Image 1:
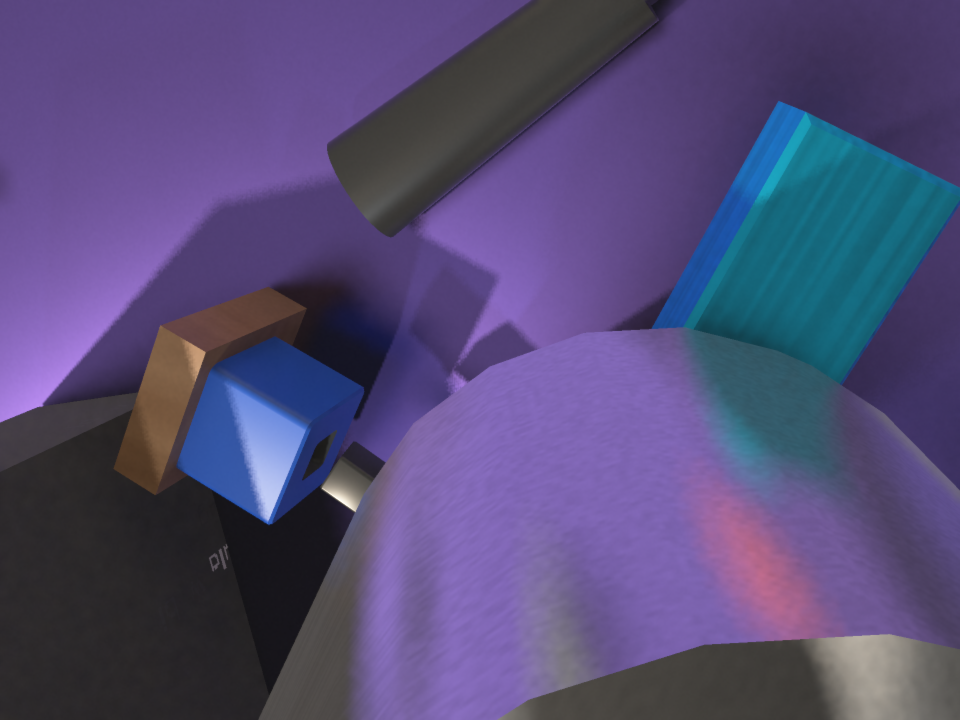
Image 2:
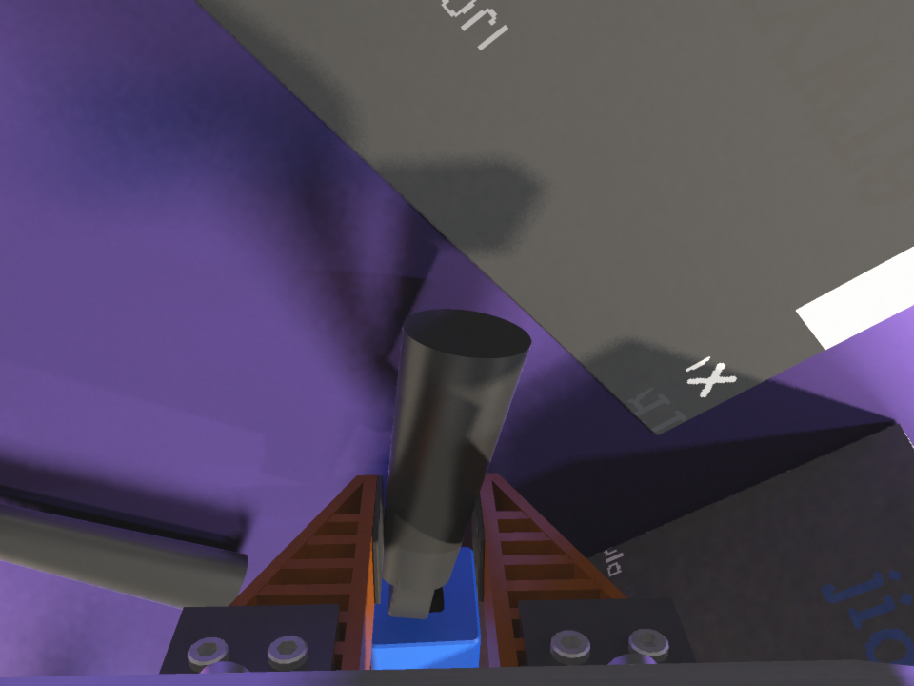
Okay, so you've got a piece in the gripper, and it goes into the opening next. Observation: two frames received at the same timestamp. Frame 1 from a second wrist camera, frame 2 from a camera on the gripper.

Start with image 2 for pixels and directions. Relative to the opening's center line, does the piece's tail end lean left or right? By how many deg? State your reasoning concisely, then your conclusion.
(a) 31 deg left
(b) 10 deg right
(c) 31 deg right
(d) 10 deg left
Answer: Tip at (408, 602)
50 mm back along its center line: (466, 338)
If it were straight, that would be at (396, 372)
The difference has a component of 71.9 px right
At about 8.62 px/mm, that's 71.9 / 8.62 = 8.3 mm
Its tail end leans asin(8.3 / 50) = 10° that way, so its tip points left
Answer: b
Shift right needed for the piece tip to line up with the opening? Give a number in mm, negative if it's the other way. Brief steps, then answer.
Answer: Tip at (408, 602), opening at (422, 593)
Gap along the axis ≈ 3.7 mm
Pushed straight in, it lands at (408, 614)
Its miss has a component of 15.0 px left
Scale that way ≈ 6.42 px/mm
Offset = 15.0 / 6.42 = 2.3 mm
Answer: 2.3
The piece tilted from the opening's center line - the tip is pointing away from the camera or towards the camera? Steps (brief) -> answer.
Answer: If it were straight, the piece would be seen about 30° from end-on
It's seen about 38° from end-on
Its tail end leans 38 - 30 = 8° away from the camera, so its tip points towards the camera
Answer: Towards
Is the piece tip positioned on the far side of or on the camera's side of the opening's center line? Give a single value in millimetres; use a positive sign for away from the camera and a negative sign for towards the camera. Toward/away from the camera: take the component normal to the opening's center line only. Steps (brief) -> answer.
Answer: Image 2: tip at (408, 602), opening at (422, 593)
Image 1: tip at (337, 463), opening at (319, 455)
Let g be the gap along the axis, d the offset away from image 2's camera, and s the offset to the right in image 2
s ≈ -2.3 mm
In image 2 it looks -1.1 mm out along the axis: 0.5 g + 0.86 d + 0.01 s = -1.1
In image 1 it looks 2.5 mm out along the axis: 0.97 g + 0.21 d + 0.13 s = 2.5
Solving: g = 3.6 mm, d = -3.4 mm
Answer: -3.4
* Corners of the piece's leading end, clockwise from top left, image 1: (355, 438), (333, 470), (318, 489), (341, 456)
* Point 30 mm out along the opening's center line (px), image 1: (509, 568)
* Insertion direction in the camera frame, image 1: [-0.86, -0.48, 0.16]
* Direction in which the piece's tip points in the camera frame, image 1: [-0.82, -0.58, -0.01]
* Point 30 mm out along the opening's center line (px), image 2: (419, 476)
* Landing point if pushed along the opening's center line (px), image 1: (313, 450)
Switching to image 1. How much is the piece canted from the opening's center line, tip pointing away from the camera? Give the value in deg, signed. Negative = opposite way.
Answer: -11
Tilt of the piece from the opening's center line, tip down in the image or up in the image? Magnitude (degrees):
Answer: 4 deg up
